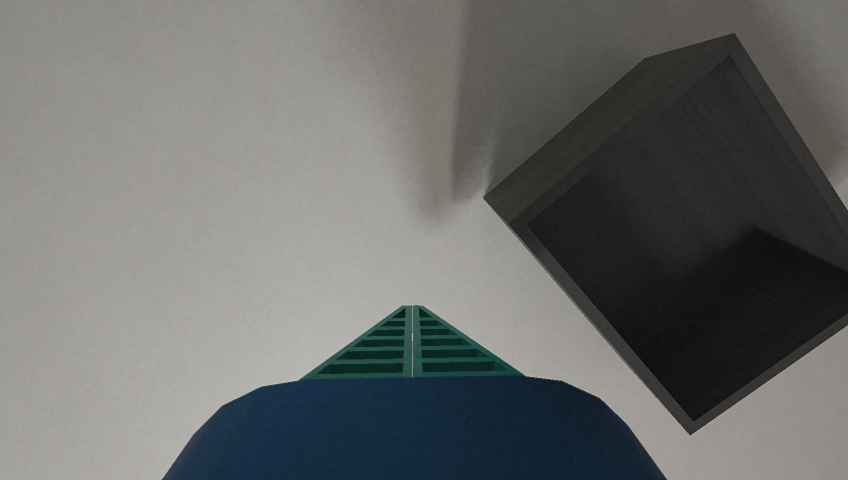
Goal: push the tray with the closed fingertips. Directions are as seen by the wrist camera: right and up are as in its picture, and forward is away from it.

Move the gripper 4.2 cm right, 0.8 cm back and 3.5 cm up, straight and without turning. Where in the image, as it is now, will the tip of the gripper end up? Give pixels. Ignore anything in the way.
(539, 225)

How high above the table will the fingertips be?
4.1 cm

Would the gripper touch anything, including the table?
Yes
